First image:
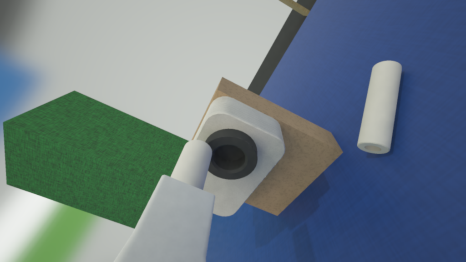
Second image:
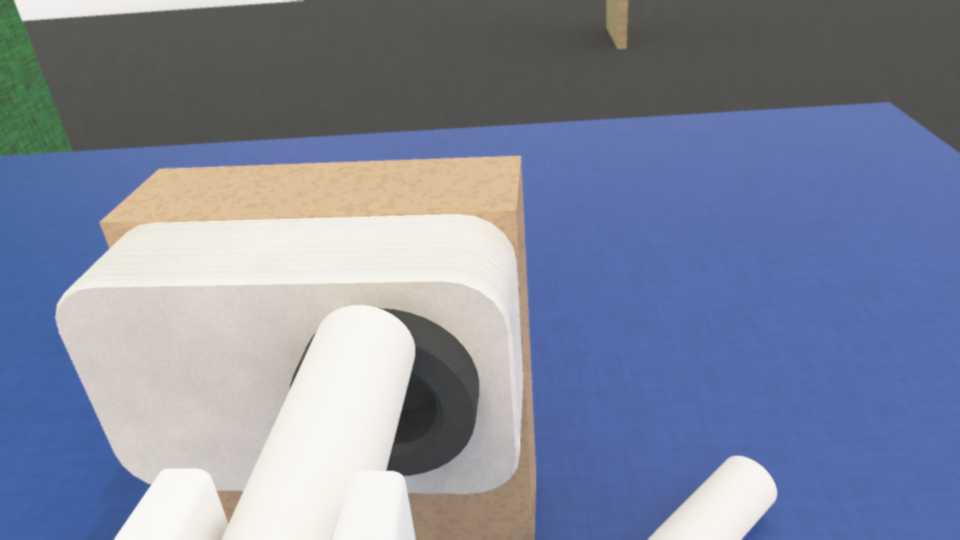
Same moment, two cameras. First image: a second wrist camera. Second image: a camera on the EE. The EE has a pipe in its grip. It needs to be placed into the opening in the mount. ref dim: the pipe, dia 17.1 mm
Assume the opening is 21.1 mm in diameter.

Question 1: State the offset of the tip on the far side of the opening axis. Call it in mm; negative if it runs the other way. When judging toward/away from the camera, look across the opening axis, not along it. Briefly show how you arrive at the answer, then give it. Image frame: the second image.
The second image: tip at (365, 346), opening at (381, 411)
The first image: tip at (198, 151), opening at (229, 159)
Let g be the gap along the axis, d the offset away from the second image's camera, and s the offset to the right in the second image
s ≈ -6.3 mm
In the second image it looks -9.7 mm out along the axis: 0.7 g + 0.72 d + 0.02 s = -9.7
In the first image it looks -19.1 mm across the axis (right is positive): 0.74 d + 0.67 s = -19.1
Solving: g = 7.0 mm, d = -20.1 mm
Final answer: -20.1
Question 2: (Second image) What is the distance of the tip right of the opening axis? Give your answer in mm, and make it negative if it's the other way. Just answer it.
-6.3
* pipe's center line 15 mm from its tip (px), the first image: (192, 168)
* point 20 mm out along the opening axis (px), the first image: (226, 182)
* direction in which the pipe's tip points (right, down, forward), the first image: [0.08, -0.52, 0.85]
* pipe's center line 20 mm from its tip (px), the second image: (336, 429)
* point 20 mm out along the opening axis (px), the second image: (358, 491)
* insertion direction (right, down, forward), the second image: [0.08, -0.52, 0.85]
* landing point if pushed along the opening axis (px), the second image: (373, 323)
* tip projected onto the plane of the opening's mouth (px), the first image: (200, 144)
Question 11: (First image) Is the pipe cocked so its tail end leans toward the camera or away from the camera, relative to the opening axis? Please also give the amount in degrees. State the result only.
0 deg
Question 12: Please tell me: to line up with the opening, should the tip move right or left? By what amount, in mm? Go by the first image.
20.0 mm right
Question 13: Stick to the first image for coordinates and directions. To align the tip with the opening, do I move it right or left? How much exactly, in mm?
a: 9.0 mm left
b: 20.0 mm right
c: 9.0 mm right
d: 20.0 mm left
b
